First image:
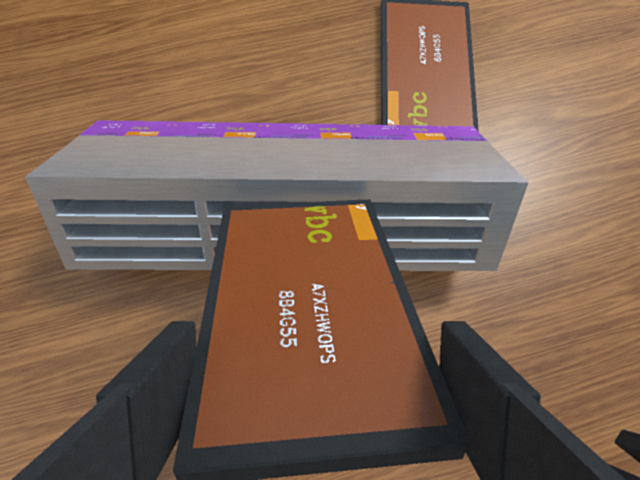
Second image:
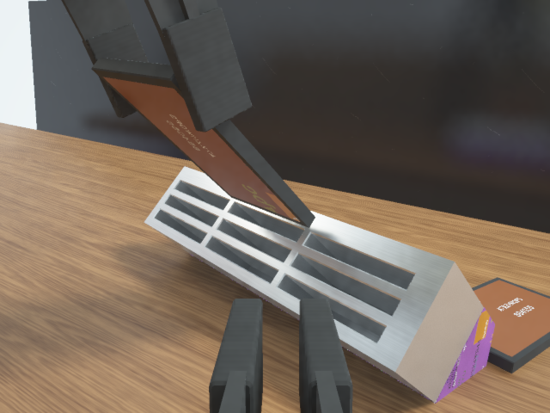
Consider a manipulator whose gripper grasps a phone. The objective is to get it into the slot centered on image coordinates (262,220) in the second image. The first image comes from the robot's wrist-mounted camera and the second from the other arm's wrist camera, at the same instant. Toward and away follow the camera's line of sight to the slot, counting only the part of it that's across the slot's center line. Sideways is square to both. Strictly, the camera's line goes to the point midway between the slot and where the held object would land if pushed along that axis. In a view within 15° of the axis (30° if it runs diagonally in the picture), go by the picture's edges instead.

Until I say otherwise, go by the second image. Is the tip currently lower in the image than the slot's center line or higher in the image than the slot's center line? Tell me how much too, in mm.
higher, 8.9 mm
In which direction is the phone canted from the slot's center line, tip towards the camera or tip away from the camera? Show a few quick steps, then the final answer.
If it were straight, the phone would be seen about 49° from end-on
It's seen about 45° from end-on
Its back end leans 49 - 45 = 4° towards the camera, so its tip points away from the camera
Final answer: away
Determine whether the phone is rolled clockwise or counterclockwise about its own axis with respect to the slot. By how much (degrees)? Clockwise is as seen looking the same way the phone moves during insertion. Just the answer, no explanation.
counterclockwise, 1 degree
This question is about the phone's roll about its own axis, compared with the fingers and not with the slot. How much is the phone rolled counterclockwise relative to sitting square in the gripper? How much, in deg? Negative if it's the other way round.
0
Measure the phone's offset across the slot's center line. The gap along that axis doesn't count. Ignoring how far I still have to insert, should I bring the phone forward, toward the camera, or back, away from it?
I should bring it back.
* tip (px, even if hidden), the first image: [298, 208]
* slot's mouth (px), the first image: [276, 209]
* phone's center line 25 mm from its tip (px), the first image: [301, 240]
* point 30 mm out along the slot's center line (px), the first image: [271, 245]
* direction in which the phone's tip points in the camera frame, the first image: [-0.09, -0.58, 0.81]
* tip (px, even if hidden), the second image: [270, 207]
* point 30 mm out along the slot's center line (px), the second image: [233, 193]
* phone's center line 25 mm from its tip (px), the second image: [247, 184]
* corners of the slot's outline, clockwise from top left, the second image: [234, 202], [303, 229], [296, 241], [227, 211]
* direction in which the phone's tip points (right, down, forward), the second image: [0.48, 0.50, 0.72]
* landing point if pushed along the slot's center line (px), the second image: [280, 216]
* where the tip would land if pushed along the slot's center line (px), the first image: [298, 198]
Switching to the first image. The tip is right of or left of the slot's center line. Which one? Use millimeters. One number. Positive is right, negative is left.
+10.2
